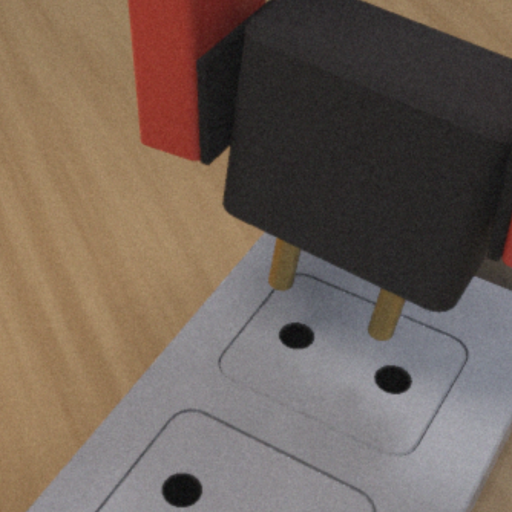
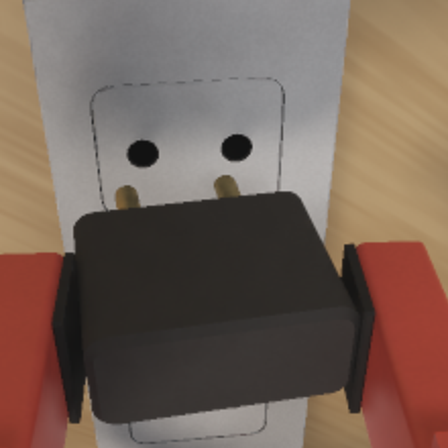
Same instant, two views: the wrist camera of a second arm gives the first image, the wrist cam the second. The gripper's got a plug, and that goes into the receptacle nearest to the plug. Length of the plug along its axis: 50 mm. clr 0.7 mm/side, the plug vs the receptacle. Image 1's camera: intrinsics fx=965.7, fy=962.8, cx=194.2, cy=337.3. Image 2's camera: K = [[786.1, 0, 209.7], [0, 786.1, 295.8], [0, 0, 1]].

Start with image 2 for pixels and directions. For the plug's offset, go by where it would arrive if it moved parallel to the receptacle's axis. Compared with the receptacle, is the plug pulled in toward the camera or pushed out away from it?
Pushed out

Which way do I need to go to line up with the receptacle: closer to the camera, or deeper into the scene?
Closer to the camera.

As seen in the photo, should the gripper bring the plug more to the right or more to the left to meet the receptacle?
It should bring it more to the right.

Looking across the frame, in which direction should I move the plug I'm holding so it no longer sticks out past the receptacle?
To the right.

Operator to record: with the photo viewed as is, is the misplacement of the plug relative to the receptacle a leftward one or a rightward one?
Leftward

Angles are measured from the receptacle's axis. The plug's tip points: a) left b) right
a
